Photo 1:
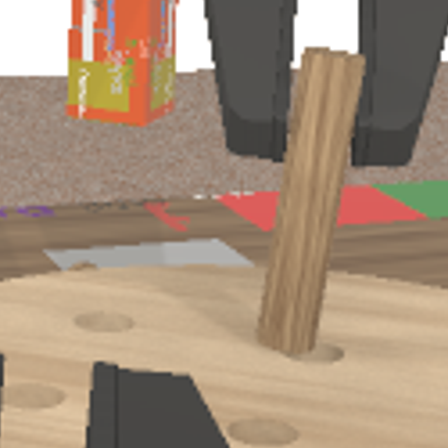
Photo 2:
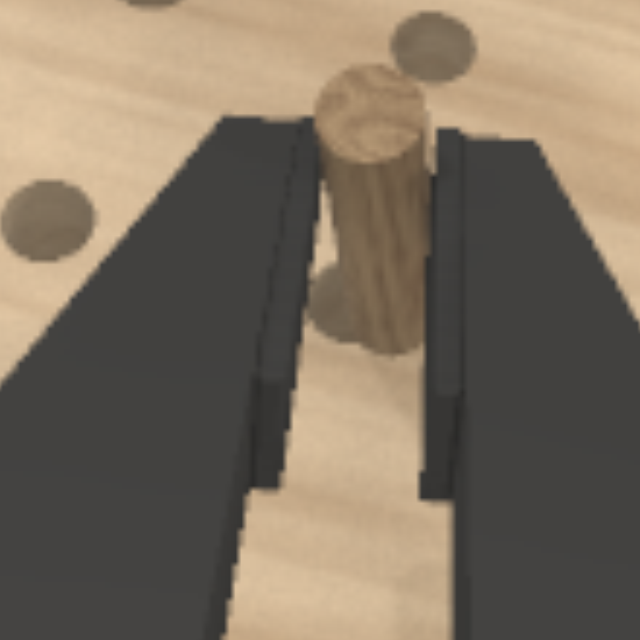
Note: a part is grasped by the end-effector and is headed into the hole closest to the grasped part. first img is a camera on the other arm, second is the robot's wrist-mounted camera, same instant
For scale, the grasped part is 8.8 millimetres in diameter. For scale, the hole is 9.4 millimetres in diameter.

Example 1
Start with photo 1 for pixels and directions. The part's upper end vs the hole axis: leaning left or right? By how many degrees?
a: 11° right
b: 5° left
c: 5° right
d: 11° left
c
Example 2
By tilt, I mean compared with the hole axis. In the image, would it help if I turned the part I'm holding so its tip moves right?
Yes
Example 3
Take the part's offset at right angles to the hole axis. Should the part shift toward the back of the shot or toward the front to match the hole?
Toward the front
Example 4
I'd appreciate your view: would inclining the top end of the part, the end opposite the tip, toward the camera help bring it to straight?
Yes
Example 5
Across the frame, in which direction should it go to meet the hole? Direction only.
right
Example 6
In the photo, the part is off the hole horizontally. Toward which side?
The left side
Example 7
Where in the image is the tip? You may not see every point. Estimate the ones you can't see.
[285, 343]
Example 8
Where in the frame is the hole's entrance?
[312, 351]
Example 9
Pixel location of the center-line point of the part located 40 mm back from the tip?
[331, 68]
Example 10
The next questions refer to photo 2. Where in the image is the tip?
[392, 315]
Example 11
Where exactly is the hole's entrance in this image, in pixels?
[353, 301]
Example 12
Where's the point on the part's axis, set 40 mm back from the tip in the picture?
[371, 125]
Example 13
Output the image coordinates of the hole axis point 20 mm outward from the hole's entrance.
[359, 208]
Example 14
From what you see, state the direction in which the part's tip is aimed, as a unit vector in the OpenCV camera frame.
[-0.02, 0.44, 0.90]
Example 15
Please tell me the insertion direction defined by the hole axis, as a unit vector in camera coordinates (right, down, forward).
[-0.11, 0.48, 0.87]
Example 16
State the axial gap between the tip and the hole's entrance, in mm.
1 mm
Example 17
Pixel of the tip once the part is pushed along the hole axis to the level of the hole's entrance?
[392, 317]
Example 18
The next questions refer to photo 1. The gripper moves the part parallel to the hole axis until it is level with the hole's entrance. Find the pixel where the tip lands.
[284, 346]
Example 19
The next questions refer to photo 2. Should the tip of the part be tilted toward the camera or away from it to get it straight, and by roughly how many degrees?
Toward the camera, 3°
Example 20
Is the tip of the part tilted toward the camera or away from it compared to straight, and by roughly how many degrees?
Away from the camera, 3°
